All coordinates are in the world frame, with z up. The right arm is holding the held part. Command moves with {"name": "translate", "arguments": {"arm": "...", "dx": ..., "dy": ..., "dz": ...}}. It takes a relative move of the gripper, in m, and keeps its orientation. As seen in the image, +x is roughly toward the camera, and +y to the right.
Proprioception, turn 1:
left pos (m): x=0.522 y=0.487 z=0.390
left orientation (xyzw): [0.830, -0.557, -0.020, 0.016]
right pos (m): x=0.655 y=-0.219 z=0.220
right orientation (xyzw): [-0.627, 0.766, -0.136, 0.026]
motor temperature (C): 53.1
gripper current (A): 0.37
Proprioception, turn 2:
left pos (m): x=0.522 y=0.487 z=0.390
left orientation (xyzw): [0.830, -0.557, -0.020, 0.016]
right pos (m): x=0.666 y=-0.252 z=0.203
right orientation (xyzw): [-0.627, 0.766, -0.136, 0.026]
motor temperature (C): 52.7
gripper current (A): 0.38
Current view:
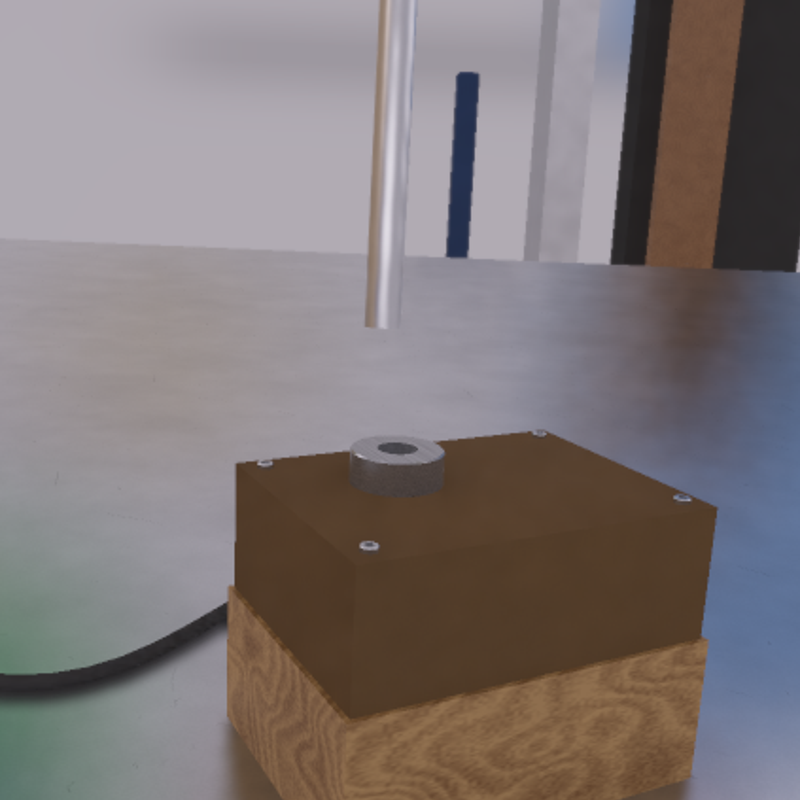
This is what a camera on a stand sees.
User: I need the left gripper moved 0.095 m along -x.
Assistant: {"name": "translate", "arguments": {"arm": "left", "dx": -0.095, "dy": 0.000, "dz": 0.000}}

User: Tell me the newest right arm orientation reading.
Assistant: [-0.627, 0.766, -0.136, 0.026]
